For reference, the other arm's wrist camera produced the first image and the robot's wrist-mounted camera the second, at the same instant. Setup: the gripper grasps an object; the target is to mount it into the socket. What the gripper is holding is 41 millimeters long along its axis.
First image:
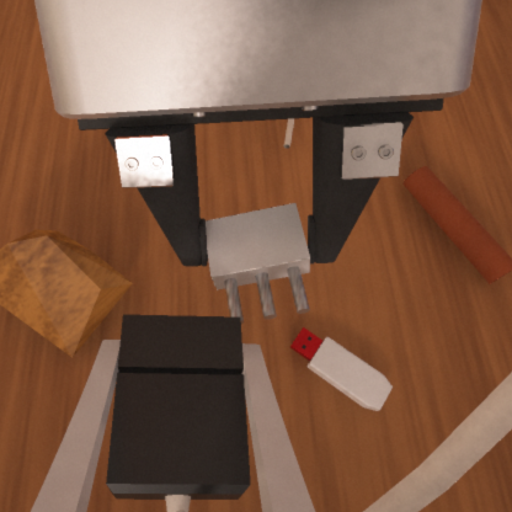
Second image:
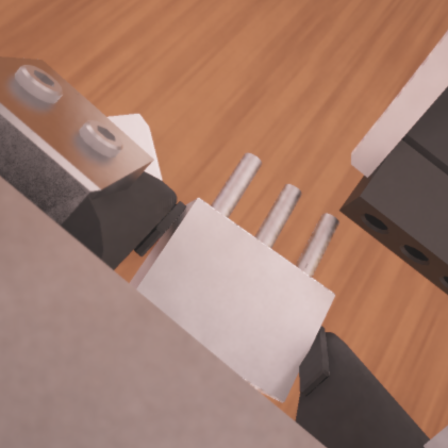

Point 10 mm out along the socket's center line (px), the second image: (393, 289)
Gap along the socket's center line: 5.0 mm
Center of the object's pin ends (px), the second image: (293, 190)
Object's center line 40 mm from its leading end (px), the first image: (250, 222)

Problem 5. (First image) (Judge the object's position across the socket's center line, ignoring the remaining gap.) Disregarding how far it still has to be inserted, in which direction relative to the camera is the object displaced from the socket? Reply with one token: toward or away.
away

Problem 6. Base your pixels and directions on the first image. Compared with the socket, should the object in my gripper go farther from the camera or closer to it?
It should go closer to the camera.

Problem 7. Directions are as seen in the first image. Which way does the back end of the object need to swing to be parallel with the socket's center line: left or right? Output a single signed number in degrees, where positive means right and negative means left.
6

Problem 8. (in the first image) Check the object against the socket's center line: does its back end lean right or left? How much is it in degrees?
Left, 6°
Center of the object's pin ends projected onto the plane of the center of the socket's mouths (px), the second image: (305, 174)
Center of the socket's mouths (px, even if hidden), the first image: (181, 325)

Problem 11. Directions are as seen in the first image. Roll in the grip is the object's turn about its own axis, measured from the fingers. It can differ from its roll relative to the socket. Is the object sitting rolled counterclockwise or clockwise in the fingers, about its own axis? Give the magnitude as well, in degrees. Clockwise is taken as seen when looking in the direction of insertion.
Clockwise, 5°
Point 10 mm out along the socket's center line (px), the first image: (181, 299)
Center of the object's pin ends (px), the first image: (270, 317)

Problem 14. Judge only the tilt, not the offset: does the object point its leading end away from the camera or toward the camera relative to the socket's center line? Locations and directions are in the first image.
Away

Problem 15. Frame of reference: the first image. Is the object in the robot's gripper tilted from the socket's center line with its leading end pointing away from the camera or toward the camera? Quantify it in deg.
Away, 6°
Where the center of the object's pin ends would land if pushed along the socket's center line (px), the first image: (271, 330)
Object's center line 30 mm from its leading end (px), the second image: (227, 303)
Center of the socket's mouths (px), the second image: (414, 255)

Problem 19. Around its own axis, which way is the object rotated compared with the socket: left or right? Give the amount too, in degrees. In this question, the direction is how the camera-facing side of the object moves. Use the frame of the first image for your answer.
Left, 14°

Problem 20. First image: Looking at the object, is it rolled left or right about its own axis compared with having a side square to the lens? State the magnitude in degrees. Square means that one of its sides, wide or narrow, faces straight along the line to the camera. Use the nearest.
0°
